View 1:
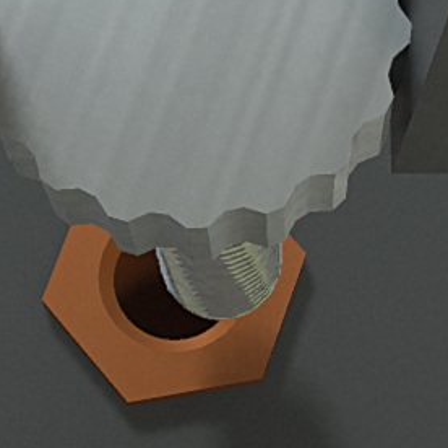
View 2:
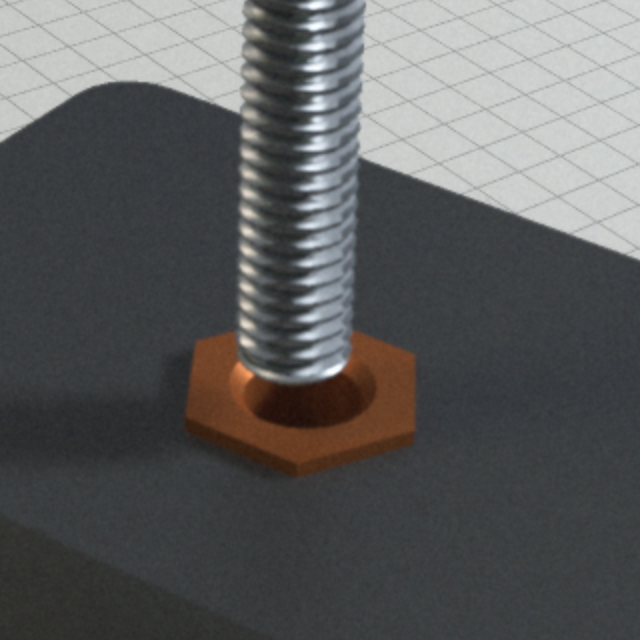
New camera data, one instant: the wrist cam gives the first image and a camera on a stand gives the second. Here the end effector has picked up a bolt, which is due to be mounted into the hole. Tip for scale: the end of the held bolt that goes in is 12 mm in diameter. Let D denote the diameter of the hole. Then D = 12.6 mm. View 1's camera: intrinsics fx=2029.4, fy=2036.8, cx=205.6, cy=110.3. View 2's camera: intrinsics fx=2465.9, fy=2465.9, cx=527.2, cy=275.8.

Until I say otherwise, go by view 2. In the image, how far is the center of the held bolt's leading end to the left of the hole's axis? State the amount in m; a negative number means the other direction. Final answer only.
+0.0012

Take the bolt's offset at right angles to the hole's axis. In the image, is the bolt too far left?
Yes

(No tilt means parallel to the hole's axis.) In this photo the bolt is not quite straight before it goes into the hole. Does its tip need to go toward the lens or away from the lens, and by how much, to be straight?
Away from the lens, 3°

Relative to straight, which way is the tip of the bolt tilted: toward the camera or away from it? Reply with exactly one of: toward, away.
toward

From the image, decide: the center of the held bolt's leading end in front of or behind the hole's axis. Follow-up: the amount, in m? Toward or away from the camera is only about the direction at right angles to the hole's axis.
0.0045 m in front
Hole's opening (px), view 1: (174, 276)
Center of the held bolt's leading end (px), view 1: (221, 263)
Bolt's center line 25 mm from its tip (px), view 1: (212, 199)
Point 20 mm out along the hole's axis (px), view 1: (173, 223)
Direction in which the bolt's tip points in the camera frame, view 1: [0.04, 0.29, 0.96]
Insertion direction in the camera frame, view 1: [-0.01, 0.32, 0.95]
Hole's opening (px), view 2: (303, 384)
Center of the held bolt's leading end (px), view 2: (293, 356)
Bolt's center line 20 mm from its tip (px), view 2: (298, 185)
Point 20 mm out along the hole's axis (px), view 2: (312, 225)
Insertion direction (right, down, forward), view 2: [-0.10, 0.83, 0.54]
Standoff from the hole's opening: 0.0068 m
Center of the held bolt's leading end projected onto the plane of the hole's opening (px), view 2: (290, 409)
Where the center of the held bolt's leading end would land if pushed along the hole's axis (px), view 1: (220, 279)
